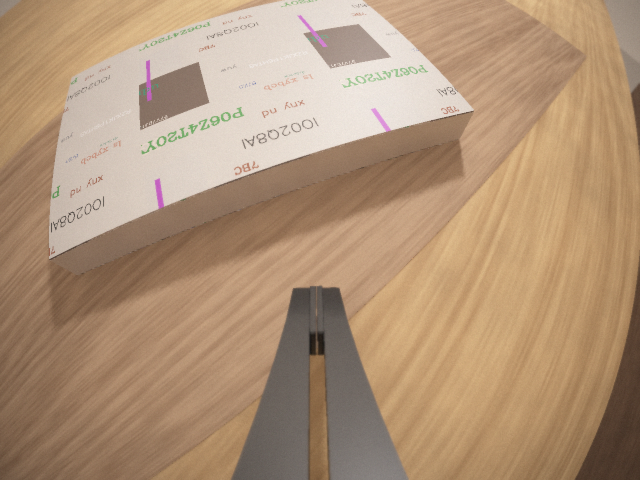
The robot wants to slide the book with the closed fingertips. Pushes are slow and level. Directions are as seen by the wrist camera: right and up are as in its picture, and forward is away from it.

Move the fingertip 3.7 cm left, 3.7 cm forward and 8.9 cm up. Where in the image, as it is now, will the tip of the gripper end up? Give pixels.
(241, 96)

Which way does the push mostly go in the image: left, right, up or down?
up

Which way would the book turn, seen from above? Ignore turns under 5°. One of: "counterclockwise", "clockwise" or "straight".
straight
